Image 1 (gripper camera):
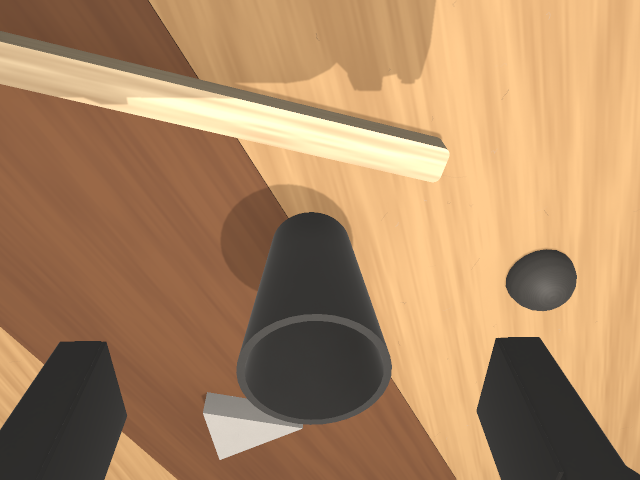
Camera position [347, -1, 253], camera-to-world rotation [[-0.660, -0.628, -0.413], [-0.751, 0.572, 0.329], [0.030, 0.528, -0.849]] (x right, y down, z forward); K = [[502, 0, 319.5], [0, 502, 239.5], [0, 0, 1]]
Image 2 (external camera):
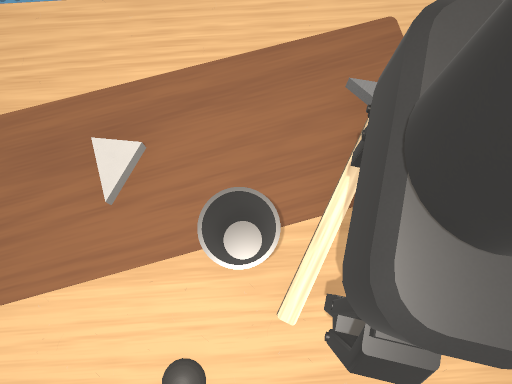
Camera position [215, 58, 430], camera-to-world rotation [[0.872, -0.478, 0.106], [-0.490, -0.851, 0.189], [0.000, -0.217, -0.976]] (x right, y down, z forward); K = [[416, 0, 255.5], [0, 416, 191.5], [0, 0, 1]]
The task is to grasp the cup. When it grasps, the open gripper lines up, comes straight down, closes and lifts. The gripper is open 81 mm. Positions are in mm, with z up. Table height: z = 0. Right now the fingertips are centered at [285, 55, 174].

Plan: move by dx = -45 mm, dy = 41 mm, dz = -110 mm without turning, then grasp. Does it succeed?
Yes

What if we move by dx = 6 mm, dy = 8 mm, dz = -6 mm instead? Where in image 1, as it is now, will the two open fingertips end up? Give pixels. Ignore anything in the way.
[83, 364] and [433, 360]

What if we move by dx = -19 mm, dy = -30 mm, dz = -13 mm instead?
[279, 320] and [615, 317]
